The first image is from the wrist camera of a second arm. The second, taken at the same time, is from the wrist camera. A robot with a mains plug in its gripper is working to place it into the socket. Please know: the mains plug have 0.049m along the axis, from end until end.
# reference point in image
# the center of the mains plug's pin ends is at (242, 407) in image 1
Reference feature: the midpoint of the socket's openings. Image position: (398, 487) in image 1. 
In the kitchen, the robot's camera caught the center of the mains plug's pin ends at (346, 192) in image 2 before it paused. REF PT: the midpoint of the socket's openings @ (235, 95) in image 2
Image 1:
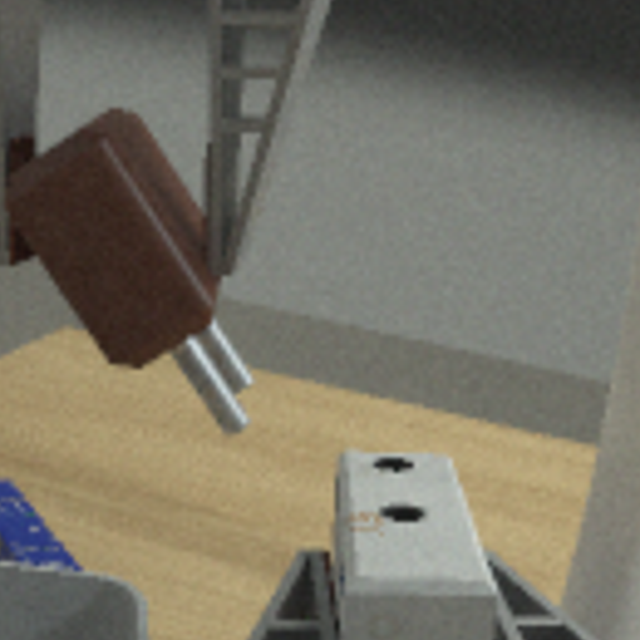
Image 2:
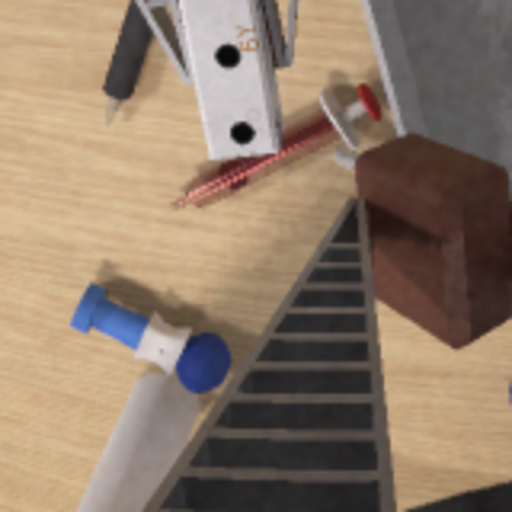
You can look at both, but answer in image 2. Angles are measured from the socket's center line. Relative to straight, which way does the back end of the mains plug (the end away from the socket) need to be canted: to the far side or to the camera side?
Far side
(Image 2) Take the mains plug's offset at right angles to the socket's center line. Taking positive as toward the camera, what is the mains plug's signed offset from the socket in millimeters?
-20.8 mm
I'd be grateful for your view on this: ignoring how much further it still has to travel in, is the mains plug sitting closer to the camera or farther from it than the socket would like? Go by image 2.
farther
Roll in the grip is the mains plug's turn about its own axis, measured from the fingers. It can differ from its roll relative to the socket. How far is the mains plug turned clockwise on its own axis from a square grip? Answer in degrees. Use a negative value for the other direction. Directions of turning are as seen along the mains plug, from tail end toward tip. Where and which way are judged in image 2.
-9.8
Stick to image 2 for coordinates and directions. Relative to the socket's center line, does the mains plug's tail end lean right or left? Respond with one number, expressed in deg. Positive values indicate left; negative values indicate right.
-31.5
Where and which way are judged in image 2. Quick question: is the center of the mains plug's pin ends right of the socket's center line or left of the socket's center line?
right
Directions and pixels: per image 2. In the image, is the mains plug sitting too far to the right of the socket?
Yes
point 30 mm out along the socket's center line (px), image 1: (411, 262)
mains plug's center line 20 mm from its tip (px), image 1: (170, 299)
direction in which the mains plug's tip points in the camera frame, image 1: [0.53, 0.81, 0.26]
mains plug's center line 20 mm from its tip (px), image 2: (398, 219)
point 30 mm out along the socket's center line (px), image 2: (218, 155)
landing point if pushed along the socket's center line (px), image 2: (346, 186)
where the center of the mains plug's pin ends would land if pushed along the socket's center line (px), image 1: (241, 423)
